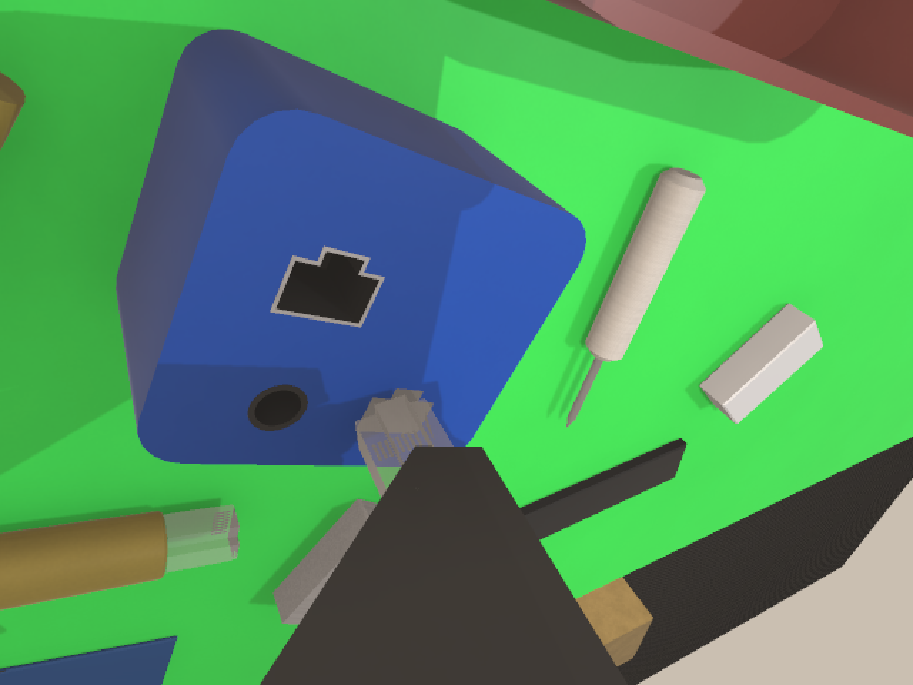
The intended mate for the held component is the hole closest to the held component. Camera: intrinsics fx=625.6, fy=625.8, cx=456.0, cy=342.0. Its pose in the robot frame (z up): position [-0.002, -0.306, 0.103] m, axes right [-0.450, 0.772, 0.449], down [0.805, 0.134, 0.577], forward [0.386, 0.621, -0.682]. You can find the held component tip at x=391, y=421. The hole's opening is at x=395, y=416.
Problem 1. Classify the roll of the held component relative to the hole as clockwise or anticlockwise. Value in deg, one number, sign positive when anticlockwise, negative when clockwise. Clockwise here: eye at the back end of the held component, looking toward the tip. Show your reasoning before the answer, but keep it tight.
Across its tip, its midline runs from x=356, y=433 to x=424, y=410
Matched to the hole, that would run from x=359, y=420 to x=420, y=423
So it's rolled about 30° anticlockwise
Final answer: 30

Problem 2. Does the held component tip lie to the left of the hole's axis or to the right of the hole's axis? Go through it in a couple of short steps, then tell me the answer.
Tip at x=391, y=421, hole at x=395, y=416
Gap along the axis ≈ 1.4 mm
Pushed straight in, it lands at x=388, y=416
Its miss has a component of 6.5 px to the left
Scale that way ≈ 6.25 px/mm
Offset = 6.5 / 6.25 = 1.0 mm
Final answer: left

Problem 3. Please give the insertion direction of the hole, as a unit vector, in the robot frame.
[0.00, 0.00, -1.00]

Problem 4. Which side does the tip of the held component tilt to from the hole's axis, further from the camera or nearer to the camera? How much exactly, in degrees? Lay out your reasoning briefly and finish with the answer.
Tip at x=391, y=421
10 mm back along its center line: x=415, y=468
If it were straight, that would be at x=416, y=466
The difference has a component of 1.5 px further from the camera
At about 3.95 px/mm, that's 1.5 / 3.95 = 0.4 mm
Its back end leans asin(0.4 / 10) = 2° that way, so its tip points nearer to the camera
Final answer: nearer, 2°

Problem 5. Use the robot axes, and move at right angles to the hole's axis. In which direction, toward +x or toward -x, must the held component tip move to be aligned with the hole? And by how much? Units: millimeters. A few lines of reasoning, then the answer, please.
Move to the right ≈ 1.0 mm, along [-0.73, 0.69, 0.00]
Move further from the camera ≈ 1.0 mm, along [0.69, 0.73, 0.00]
x: 1.0 × -0.73 + 1.0 × 0.69 = 0.0 mm
Final answer: 0.0 mm

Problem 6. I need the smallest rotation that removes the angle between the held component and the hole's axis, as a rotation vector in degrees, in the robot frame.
[0, -3, 0]
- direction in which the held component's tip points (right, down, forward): [-0.43, -0.62, 0.66]
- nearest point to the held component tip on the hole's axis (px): x=398, y=422
